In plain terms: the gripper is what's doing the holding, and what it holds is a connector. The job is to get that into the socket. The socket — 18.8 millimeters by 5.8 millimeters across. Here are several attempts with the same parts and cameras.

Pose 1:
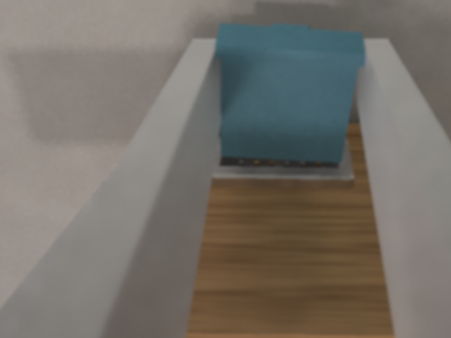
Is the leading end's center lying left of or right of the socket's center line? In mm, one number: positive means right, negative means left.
0
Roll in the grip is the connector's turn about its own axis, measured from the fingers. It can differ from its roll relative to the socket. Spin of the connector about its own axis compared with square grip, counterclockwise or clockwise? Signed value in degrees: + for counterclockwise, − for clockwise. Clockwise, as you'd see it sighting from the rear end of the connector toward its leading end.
-0.3
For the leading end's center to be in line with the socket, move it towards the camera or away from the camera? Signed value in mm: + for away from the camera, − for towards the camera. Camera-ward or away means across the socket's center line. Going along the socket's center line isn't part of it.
3

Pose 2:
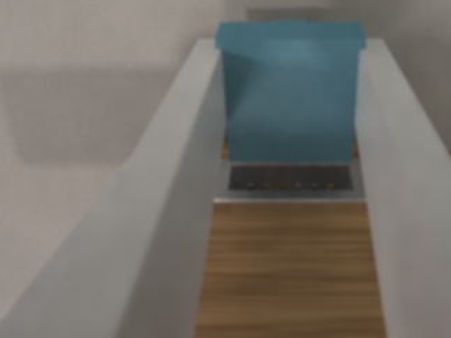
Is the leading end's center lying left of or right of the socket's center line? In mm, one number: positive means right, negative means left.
0
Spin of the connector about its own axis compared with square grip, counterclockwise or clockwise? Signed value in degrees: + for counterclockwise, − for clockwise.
0.0
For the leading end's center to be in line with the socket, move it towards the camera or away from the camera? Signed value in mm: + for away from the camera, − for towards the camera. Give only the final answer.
0

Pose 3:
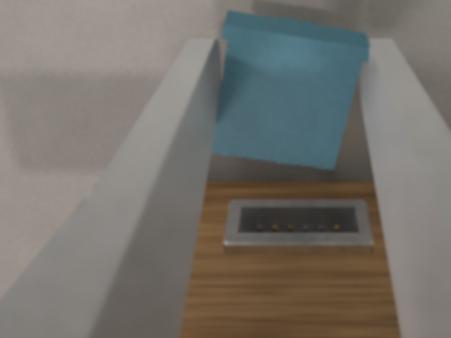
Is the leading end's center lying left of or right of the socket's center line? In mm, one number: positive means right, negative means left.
-4
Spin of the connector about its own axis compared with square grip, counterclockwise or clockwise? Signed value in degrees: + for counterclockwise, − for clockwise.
1.2
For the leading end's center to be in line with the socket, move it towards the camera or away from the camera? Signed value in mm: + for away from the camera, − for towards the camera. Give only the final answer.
0

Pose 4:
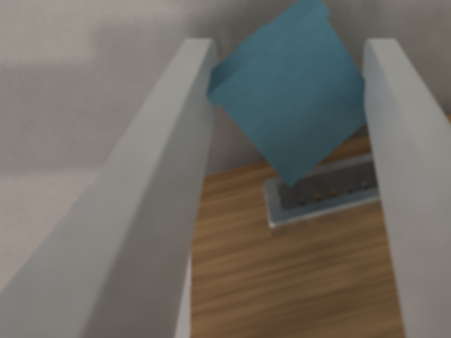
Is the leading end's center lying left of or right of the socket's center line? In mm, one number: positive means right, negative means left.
0
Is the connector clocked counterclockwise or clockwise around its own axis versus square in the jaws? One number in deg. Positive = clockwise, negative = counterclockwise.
-26.6
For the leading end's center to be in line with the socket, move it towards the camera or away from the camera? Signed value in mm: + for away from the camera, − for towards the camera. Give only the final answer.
-3

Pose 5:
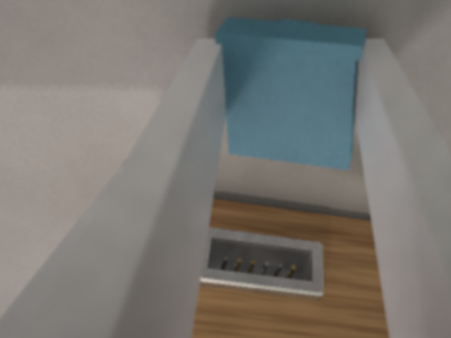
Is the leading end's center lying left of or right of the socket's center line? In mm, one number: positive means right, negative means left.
-1
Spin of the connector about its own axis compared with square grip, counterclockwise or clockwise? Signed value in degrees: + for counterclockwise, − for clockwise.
-12.1
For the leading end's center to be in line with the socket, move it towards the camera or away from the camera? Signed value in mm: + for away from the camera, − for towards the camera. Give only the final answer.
-3

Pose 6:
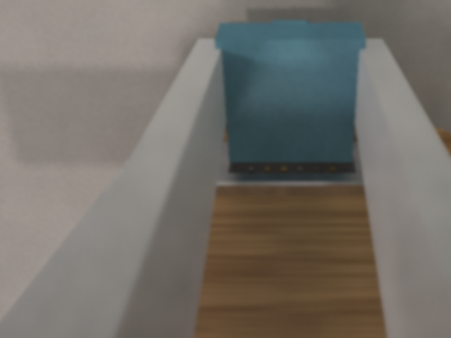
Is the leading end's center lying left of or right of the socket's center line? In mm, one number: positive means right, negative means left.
0
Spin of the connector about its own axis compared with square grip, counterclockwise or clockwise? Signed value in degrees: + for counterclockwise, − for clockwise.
0.0
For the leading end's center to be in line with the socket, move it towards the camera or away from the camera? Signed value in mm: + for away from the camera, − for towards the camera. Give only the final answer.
0

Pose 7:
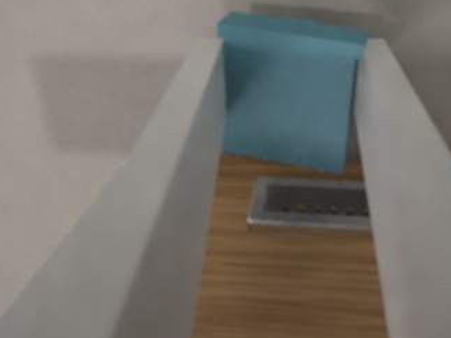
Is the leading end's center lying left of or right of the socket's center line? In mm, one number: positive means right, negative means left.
-6
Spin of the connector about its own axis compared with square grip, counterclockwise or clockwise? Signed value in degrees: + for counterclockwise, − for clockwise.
-14.5
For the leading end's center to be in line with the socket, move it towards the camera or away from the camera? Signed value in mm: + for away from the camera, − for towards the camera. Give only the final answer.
-1
